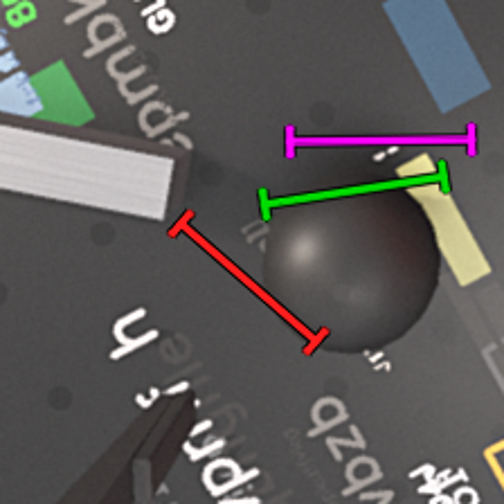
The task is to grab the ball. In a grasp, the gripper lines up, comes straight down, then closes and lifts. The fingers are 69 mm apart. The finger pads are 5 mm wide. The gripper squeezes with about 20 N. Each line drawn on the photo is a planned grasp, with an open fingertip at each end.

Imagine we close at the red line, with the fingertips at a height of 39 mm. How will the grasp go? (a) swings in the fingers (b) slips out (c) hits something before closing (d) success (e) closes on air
c
